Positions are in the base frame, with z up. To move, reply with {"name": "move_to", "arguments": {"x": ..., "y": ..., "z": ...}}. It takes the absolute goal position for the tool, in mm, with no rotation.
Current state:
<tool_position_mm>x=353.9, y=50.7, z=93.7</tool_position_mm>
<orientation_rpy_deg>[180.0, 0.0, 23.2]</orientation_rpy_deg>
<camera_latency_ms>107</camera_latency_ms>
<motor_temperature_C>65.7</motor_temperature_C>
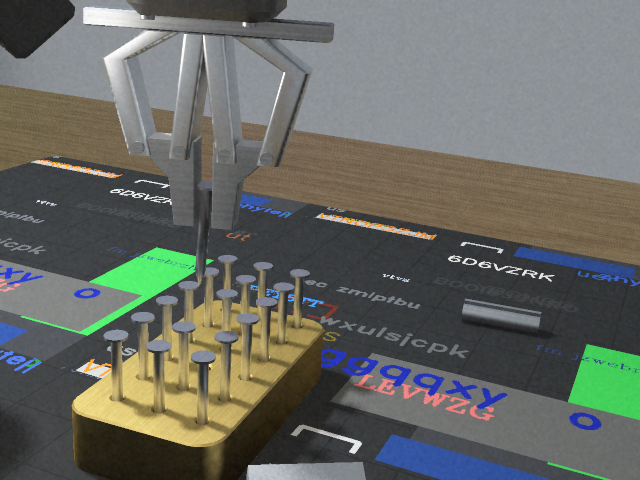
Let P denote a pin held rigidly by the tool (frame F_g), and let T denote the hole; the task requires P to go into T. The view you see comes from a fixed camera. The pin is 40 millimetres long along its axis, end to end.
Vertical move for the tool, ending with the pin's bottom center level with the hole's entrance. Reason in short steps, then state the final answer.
Now at x=353.9, y=50.7, z=93.7
Move by x=0.0, y=0.0, z=-42.8
x: 353.9 + 0.0 = 353.9
y: 50.7 + 0.0 = 50.7
z: 93.7 - 42.8 = 50.9
=> {"name": "move_to", "arguments": {"x": 353.9, "y": 50.7, "z": 50.9}}

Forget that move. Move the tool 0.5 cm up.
{"name": "move_to", "arguments": {"x": 353.9, "y": 50.7, "z": 98.7}}
